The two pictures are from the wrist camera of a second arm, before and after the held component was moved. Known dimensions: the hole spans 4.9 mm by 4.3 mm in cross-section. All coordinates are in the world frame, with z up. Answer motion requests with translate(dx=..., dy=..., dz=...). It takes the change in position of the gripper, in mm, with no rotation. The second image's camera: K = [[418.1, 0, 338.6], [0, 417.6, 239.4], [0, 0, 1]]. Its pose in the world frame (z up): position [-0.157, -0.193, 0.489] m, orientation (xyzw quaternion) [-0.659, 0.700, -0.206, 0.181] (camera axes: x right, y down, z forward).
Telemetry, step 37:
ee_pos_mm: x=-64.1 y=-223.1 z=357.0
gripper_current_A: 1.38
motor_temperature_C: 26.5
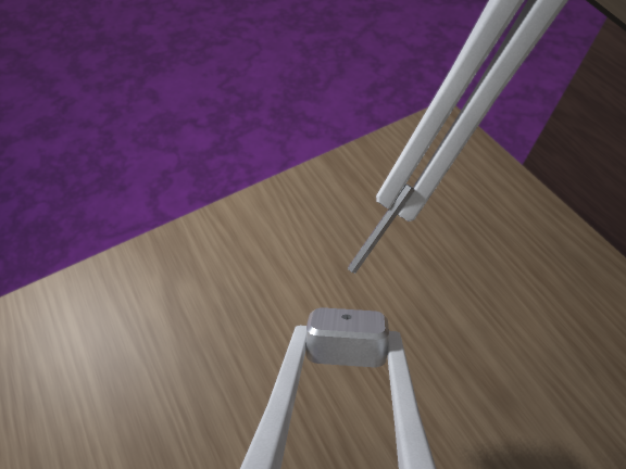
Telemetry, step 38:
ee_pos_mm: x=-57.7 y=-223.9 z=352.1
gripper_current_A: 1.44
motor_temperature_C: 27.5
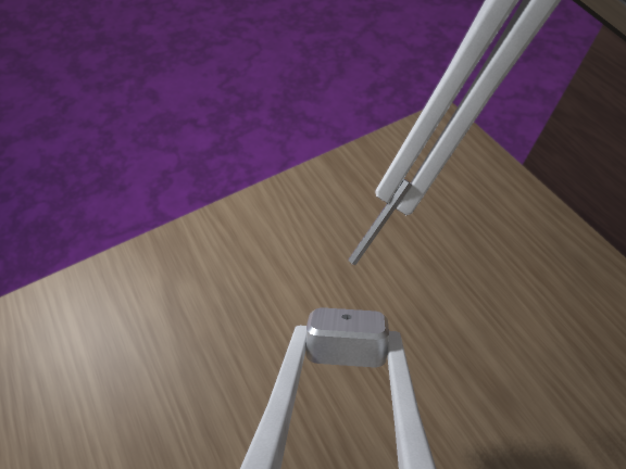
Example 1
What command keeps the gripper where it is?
translate(dx=0.0, dy=0.0, dz=0.0)
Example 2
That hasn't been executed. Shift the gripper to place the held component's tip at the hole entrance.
translate(dx=-16.4, dy=2.7, dz=-20.6)
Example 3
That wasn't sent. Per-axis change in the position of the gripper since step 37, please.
x=6.4 y=-0.8 z=-4.9
